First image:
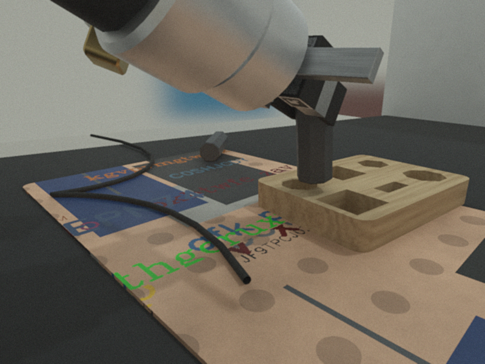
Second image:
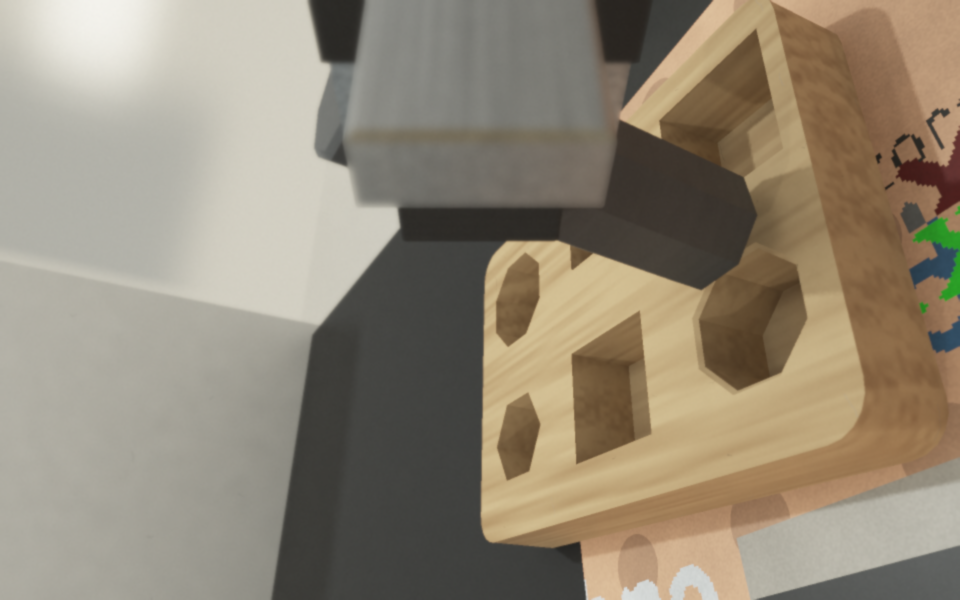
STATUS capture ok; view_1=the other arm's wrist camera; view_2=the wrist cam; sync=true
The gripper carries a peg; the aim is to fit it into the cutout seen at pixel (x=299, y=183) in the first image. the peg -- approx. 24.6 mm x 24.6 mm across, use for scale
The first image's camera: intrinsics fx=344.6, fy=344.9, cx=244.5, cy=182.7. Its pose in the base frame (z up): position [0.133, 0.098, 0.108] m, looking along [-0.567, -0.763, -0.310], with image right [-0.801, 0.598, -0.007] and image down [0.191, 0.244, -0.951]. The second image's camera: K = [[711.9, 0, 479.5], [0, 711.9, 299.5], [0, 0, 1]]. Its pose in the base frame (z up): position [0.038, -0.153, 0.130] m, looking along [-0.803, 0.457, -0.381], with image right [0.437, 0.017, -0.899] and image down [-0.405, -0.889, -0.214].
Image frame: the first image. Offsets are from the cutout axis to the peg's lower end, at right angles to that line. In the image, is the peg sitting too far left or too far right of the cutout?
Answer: Right
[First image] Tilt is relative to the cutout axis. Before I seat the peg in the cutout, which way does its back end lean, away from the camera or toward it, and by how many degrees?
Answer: Toward the camera, by 4 degrees.
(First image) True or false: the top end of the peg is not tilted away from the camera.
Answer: True
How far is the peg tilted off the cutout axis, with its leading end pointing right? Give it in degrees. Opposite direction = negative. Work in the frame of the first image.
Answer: 4
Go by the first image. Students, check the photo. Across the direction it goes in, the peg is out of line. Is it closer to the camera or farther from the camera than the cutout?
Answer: Closer
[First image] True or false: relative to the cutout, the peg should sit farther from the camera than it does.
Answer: True
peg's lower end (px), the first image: (314, 178)
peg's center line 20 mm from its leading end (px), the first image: (314, 153)
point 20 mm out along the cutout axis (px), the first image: (300, 159)
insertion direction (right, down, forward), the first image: [0.01, 0.95, 0.31]
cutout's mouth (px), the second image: (744, 317)
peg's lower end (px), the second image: (709, 232)
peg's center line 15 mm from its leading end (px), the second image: (657, 211)
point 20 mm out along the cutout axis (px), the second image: (668, 297)
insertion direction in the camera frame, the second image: [0.90, 0.21, 0.38]
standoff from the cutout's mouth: 9 mm
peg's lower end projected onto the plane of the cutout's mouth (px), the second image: (740, 242)
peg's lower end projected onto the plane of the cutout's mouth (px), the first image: (313, 189)
